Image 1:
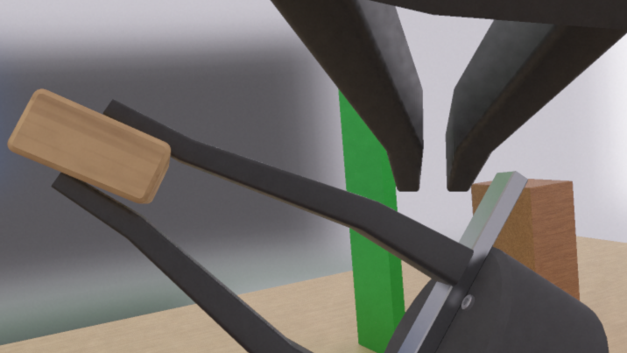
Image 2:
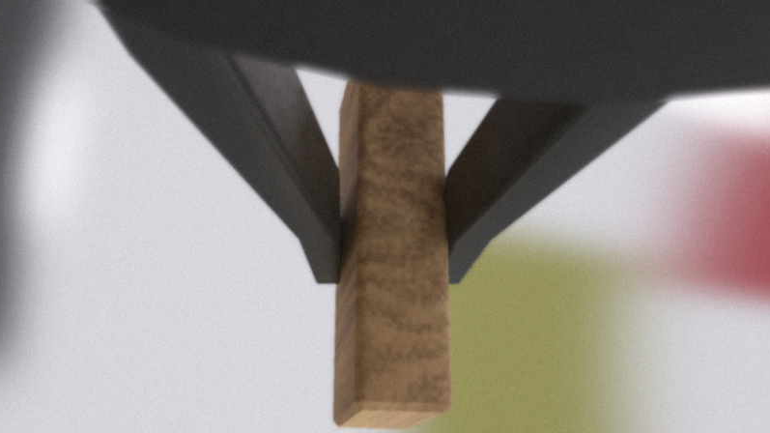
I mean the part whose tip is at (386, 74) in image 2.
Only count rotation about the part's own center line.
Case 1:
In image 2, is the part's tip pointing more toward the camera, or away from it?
away
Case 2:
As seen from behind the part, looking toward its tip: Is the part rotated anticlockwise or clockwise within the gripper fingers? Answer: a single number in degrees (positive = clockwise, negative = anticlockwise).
+8
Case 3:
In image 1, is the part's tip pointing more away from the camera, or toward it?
toward
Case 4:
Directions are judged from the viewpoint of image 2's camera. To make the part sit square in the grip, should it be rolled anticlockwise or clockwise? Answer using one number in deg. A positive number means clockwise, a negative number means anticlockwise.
-8
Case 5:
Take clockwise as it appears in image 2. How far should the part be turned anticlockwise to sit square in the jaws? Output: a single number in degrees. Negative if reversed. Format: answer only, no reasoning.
+8
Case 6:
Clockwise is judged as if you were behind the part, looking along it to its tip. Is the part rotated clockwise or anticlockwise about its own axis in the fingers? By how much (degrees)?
clockwise, 8 degrees
